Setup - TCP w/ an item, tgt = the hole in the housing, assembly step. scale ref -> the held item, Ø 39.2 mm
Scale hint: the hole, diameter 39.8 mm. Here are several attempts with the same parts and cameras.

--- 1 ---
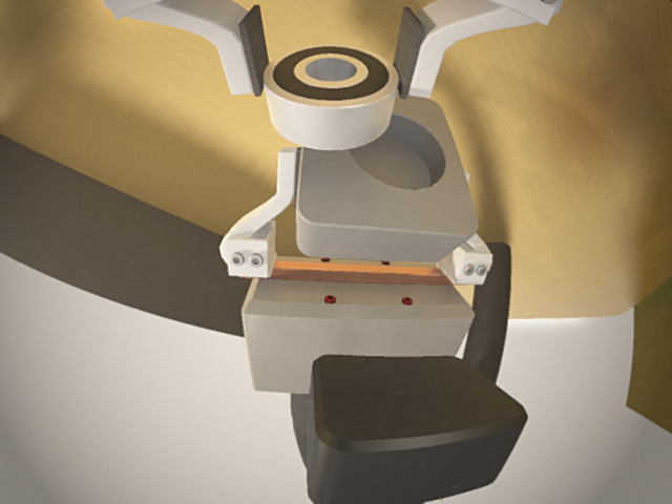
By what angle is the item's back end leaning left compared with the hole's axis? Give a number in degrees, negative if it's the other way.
5
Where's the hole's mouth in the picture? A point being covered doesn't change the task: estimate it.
(398, 145)
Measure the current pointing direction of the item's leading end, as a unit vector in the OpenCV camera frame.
[0.01, 0.35, 0.94]

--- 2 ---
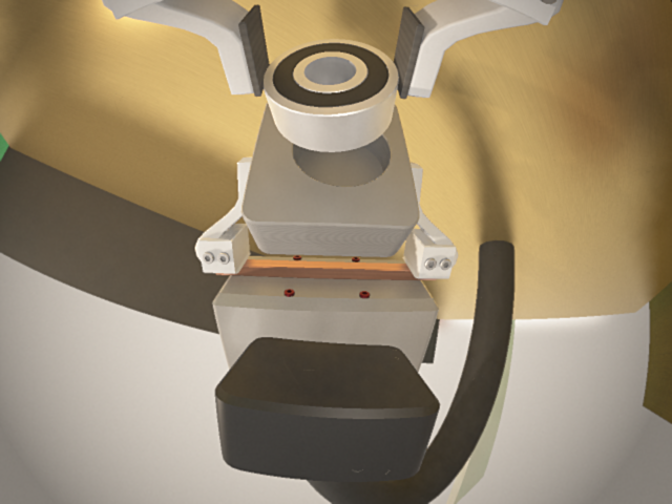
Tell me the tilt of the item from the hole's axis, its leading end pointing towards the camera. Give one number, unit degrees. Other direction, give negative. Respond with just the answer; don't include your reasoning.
-7
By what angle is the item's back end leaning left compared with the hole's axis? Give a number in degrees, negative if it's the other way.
5
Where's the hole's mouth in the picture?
(342, 146)
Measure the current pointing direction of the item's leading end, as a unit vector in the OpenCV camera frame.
[0.07, 0.25, 0.96]

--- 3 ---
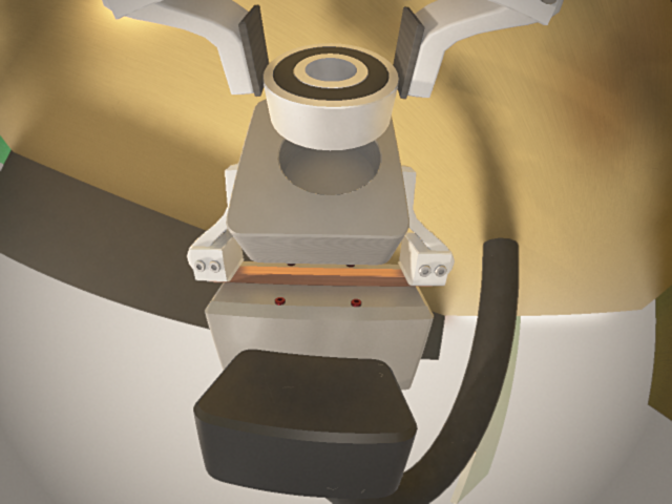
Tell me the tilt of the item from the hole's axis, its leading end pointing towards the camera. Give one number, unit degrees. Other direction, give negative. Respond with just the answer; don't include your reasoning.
0
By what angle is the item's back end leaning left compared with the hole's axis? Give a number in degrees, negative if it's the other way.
0
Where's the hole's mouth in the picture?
(329, 152)
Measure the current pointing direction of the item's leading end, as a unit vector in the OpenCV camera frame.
[0.01, 0.35, 0.94]
